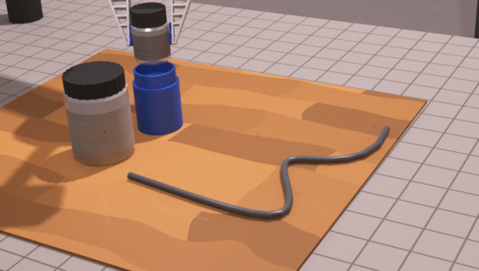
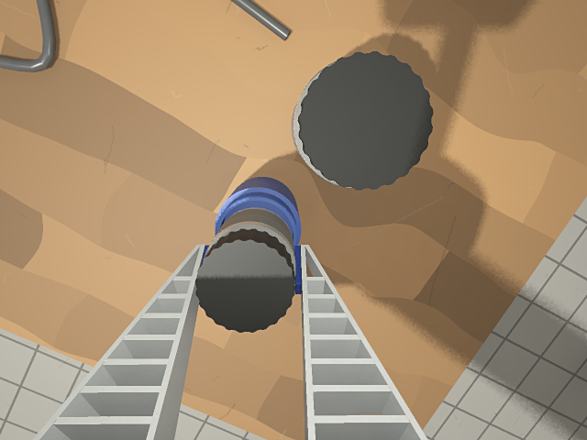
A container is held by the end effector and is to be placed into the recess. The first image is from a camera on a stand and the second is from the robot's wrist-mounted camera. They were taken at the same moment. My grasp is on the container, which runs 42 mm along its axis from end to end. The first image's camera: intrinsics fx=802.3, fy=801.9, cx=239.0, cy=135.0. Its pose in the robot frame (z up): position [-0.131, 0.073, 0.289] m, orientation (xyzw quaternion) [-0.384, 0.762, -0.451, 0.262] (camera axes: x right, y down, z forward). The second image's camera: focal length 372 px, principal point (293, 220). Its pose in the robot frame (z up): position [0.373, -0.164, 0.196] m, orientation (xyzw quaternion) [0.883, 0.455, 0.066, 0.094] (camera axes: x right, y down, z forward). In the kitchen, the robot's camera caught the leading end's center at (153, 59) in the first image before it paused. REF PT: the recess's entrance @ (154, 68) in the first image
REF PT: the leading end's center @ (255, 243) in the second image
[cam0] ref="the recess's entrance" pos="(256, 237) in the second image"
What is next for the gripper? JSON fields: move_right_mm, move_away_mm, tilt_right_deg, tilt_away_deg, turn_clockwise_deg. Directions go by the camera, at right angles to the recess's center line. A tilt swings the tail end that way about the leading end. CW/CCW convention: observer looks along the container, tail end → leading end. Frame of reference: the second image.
{"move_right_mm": -0.3, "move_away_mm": -0.4, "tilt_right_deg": 0, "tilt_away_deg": 0, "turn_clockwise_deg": 0}

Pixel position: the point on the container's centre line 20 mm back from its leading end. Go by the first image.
(150, 35)

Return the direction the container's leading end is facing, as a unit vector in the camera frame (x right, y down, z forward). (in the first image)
[0.05, 0.89, 0.46]

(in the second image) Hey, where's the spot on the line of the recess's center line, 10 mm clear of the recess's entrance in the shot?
(254, 244)

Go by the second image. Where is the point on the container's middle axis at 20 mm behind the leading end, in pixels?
(251, 260)

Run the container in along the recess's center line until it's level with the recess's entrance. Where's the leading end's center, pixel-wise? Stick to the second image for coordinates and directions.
(257, 238)

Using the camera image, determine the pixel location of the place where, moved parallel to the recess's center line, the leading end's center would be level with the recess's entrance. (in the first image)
(154, 67)
